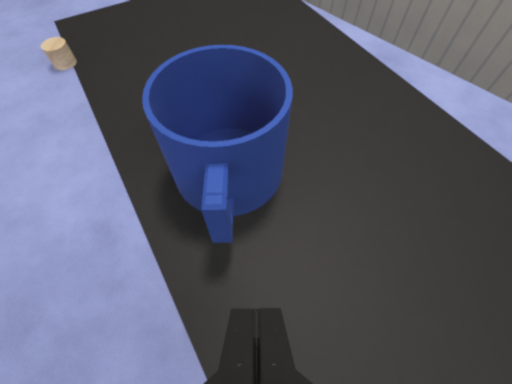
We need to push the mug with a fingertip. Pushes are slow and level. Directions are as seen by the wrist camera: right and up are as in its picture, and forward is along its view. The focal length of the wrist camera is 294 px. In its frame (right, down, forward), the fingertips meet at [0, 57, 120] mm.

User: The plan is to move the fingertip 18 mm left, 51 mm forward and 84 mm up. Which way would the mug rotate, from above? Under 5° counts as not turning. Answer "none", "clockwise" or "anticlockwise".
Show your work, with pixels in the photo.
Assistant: The push goes from [256, 332] to [225, 146].
In the photo, it goes mostly up.
The center of mass is at [225, 148]. Projected to the push's height, it's at [221, 121].
The push's line passes through the center of mass.
Pushing up, through the center of mass, slides it with almost no turn.
Answer: none

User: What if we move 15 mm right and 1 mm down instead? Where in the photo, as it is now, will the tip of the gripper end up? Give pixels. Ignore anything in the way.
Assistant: [292, 335]

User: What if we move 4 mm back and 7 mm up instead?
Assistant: [256, 320]

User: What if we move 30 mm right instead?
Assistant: [329, 332]

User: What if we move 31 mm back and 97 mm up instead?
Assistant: [256, 60]

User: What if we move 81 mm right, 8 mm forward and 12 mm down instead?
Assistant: [442, 351]

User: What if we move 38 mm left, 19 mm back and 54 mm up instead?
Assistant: [145, 200]

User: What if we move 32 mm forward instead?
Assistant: [256, 303]

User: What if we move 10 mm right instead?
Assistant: [281, 332]
